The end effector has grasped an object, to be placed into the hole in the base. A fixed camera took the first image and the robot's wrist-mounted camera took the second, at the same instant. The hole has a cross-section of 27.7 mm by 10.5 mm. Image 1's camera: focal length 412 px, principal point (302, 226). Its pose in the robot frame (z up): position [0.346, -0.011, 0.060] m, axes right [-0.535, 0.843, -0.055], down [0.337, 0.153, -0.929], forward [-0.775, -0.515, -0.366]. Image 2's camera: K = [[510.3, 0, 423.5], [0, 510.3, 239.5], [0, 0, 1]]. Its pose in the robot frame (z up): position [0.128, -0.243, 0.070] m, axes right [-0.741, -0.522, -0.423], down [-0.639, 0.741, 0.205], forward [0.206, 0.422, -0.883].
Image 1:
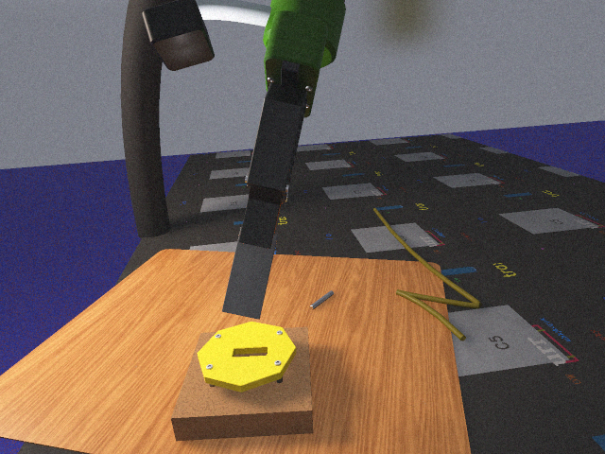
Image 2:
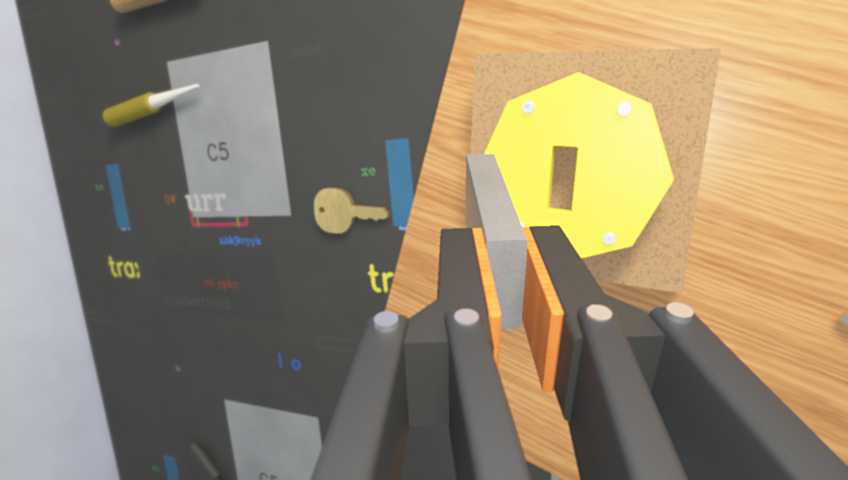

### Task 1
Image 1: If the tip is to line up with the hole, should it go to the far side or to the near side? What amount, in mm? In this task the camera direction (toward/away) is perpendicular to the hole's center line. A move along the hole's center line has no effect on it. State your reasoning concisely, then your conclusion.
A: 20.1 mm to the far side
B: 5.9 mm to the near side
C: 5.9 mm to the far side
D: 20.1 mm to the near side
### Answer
Tip at (241, 314), hole at (250, 351)
Gap along the axis ≈ 48.2 mm
Pushed straight in, it lands at (248, 368)
Its miss has a component of 16.7 px to the near side
Scale that way ≈ 0.83 px/mm
Offset = 16.7 / 0.83 = 20.1 mm
Final answer: A

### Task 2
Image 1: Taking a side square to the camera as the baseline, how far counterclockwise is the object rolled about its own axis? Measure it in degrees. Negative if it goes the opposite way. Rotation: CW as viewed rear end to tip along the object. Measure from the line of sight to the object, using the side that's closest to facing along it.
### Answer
-4

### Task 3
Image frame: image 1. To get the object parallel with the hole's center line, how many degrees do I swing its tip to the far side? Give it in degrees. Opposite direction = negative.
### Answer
+23

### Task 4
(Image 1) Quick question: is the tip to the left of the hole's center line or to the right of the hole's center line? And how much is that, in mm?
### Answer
3.2 mm left

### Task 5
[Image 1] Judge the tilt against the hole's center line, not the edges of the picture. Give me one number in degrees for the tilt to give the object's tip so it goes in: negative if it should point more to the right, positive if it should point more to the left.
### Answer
-20°
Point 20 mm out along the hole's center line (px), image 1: (247, 330)
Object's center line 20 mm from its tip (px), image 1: (247, 286)
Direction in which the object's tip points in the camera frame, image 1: [-0.21, 0.98, -0.08]
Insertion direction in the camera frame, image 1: [0.06, 0.93, 0.37]
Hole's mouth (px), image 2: (561, 179)
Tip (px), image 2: (479, 190)
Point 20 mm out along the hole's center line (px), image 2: (552, 184)
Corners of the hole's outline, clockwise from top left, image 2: (552, 145), (577, 147), (571, 212), (546, 210)
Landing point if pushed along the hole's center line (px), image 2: (515, 177)

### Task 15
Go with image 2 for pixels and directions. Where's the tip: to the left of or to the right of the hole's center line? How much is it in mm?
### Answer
20.2 mm left

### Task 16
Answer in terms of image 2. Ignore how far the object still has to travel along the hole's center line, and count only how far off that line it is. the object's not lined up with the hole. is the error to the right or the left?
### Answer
to the left
